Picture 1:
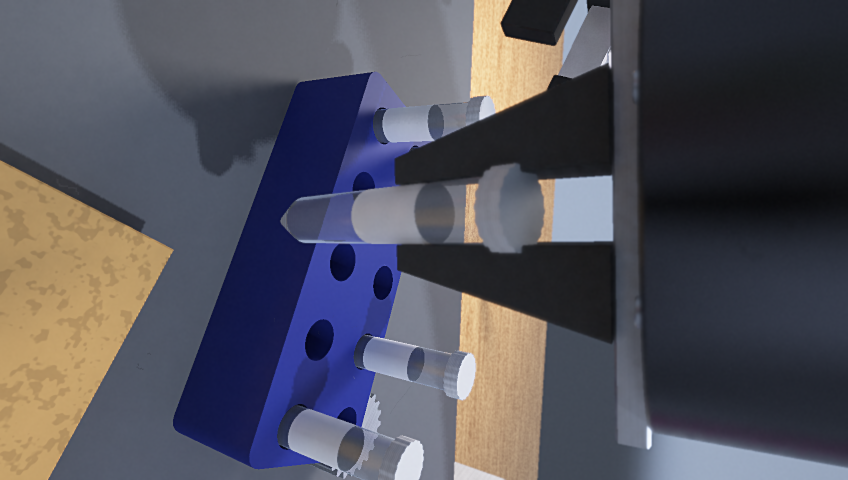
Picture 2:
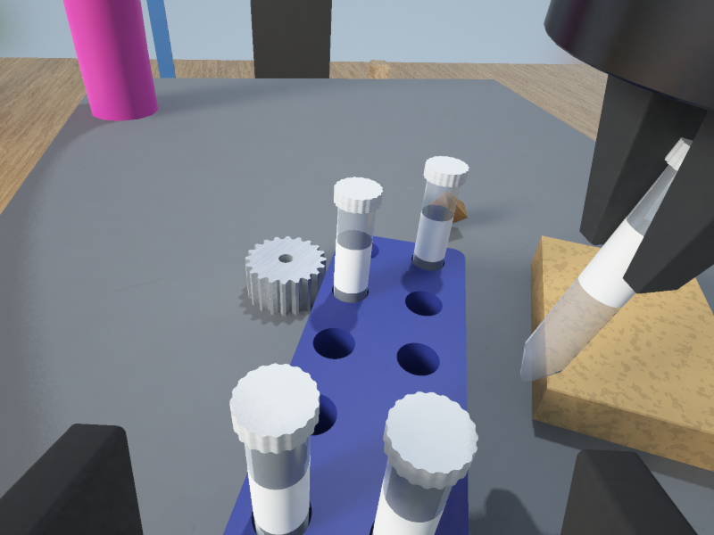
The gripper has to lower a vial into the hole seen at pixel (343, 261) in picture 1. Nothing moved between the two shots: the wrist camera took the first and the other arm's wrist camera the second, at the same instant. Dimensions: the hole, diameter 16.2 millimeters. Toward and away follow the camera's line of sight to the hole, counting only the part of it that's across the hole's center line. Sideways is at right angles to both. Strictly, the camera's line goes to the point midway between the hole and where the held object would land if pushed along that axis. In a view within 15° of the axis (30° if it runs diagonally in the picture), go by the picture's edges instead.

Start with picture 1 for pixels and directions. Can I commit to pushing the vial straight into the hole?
No. Tilt the vial's rear end 3.1° down in the image and 13.3° farther from the camera, pivoting on its tip. Shift the vial 12.7 mm down in the image and 35.9 mm farther from the camera. Then push it straight in.
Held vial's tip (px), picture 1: [285, 221]
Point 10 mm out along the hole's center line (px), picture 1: [362, 264]
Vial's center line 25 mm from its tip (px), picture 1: [329, 218]
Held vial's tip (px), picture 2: [524, 378]
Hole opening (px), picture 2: [418, 358]
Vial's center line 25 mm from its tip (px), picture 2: [564, 332]
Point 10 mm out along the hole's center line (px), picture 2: [422, 340]
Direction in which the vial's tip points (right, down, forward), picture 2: [-0.30, 0.75, 0.60]
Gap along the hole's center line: 2.8 mm
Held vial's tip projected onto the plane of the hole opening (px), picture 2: [522, 383]
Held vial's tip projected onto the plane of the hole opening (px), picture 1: [279, 220]

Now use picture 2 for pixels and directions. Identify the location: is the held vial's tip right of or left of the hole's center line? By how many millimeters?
37.5 mm right

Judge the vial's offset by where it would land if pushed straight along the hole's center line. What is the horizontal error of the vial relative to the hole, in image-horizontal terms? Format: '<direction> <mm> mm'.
right 37.5 mm
